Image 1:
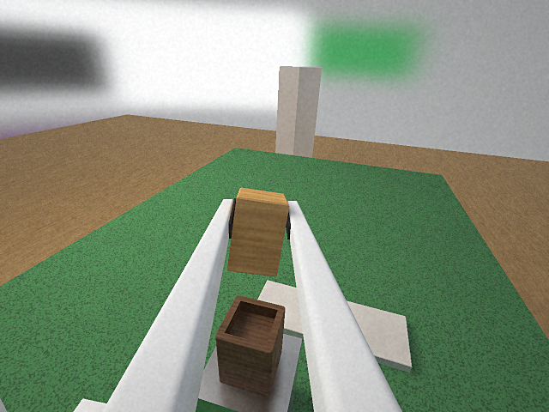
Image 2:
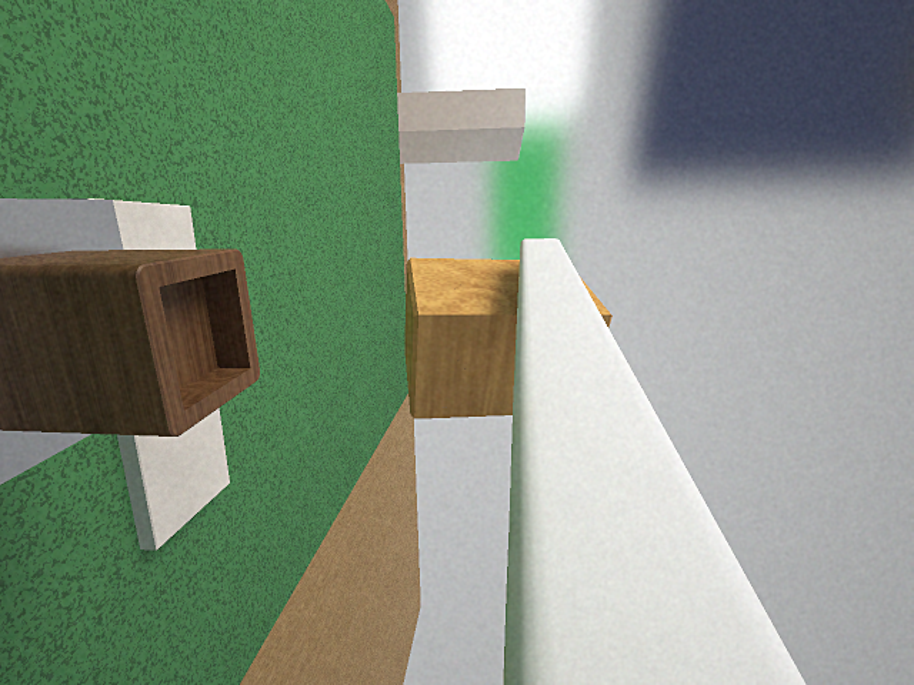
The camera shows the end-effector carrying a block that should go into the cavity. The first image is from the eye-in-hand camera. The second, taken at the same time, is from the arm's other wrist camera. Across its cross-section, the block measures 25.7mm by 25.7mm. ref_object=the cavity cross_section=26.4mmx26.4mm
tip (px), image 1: [252, 263]
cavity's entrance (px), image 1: [252, 320]
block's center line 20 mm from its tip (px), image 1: [257, 229]
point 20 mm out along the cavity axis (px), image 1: [252, 297]
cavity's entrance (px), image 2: [211, 334]
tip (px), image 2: [408, 335]
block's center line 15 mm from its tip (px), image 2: [475, 335]
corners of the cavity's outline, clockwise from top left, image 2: [158, 286], [235, 268], [250, 368], [184, 410]
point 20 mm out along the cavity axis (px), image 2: [295, 335]
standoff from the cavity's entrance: 0.0461 m
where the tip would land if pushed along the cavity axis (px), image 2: [211, 333]
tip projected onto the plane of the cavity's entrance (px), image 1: [252, 320]
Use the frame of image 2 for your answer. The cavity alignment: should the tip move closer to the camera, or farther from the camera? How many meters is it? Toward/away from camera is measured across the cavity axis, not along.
0.0001 m farther
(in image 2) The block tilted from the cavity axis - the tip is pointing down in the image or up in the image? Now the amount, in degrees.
1 degree down
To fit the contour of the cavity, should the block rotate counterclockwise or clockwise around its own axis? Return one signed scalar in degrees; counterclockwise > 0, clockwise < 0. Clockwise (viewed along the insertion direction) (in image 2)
-17
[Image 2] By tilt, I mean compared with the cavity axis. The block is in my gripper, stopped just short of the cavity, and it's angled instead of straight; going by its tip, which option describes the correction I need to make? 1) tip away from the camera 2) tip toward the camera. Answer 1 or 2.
1
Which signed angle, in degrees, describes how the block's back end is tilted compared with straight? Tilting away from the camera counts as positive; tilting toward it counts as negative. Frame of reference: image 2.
+15°
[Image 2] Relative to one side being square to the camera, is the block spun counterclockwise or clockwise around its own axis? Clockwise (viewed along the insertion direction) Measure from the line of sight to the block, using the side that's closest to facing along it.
counterclockwise
